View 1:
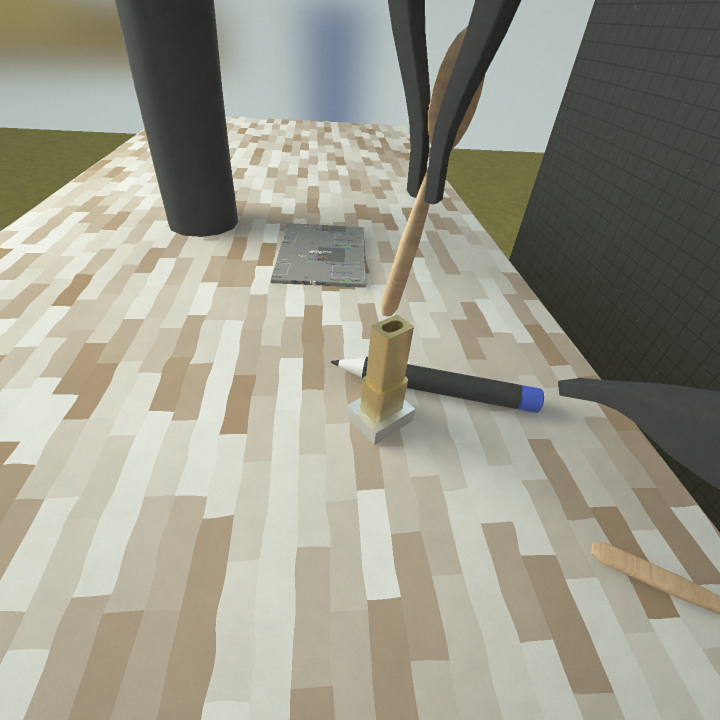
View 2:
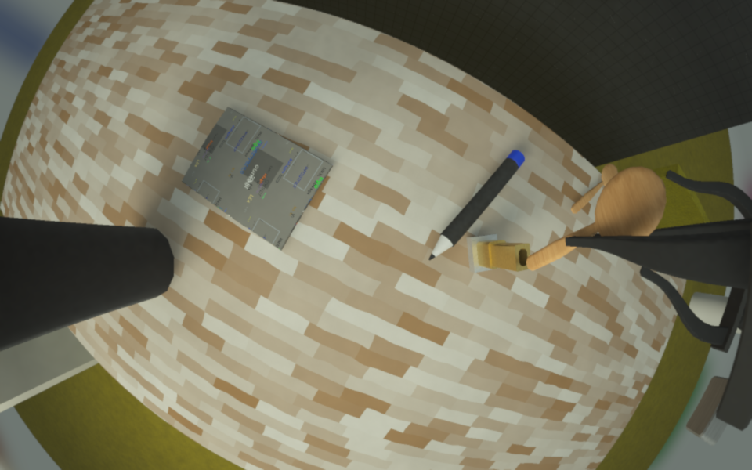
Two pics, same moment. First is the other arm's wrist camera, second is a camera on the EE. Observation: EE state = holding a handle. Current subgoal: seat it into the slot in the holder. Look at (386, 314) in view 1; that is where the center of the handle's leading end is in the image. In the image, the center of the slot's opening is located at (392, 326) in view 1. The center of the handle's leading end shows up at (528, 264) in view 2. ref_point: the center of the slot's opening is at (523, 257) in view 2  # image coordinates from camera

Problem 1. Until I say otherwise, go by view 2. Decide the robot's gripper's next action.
Swing the handle's rear end 17.2° toward the bottom of the picture and 9.0° further from the camera, pivoting on its leading end. Shift the handle 0.0043 m toward the top of the picture. Then slide it straight in.
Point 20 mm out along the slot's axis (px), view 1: (397, 290)
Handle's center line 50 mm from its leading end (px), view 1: (421, 206)
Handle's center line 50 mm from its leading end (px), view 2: (572, 241)
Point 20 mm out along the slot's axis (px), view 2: (540, 259)
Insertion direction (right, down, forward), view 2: [-0.07, 0.01, 1.00]
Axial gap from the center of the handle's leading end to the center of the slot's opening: 0.0077 m
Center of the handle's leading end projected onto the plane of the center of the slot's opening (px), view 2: (522, 263)
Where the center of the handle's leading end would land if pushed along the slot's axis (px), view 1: (385, 328)
